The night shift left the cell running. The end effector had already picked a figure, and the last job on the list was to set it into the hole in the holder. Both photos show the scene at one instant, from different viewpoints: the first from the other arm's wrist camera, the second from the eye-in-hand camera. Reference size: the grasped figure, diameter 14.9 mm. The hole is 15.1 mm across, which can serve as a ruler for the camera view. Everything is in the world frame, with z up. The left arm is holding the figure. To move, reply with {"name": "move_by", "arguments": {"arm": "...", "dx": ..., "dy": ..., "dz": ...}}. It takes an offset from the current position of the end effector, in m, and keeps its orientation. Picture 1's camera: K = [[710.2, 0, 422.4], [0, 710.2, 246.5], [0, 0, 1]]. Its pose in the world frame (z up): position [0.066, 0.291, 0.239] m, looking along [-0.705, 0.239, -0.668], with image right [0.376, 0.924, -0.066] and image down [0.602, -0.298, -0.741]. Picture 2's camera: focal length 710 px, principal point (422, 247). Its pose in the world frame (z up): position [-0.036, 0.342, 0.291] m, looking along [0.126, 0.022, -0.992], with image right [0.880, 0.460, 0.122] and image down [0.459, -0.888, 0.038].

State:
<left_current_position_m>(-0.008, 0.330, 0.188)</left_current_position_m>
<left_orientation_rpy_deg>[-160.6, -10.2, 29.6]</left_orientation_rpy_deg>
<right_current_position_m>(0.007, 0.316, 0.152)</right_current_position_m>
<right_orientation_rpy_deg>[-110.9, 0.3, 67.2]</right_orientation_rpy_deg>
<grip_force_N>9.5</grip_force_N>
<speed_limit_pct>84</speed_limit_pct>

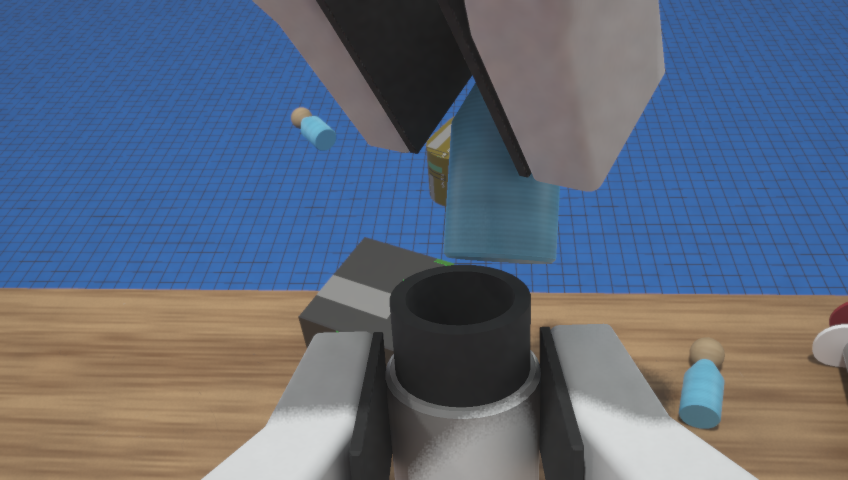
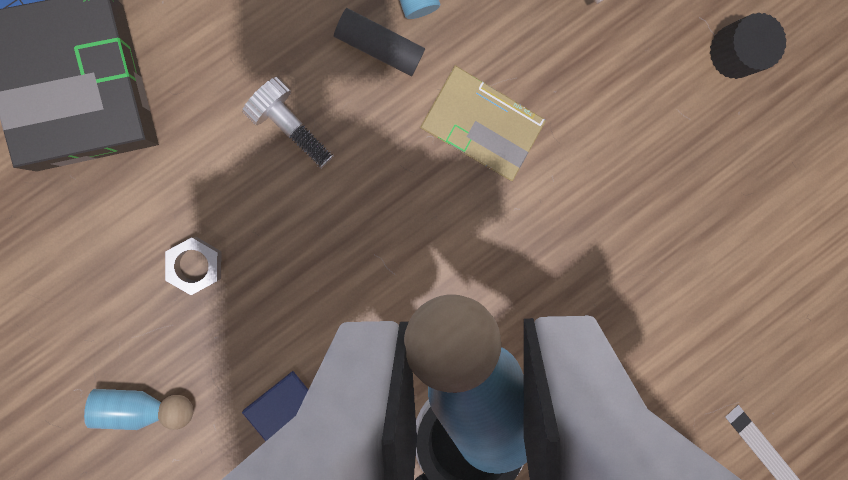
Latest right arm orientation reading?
[-110.9, 0.3, 67.2]

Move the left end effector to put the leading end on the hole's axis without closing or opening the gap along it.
{"name": "move_by", "arguments": {"arm": "left", "dx": -0.003, "dy": -0.005, "dz": 0.000}}
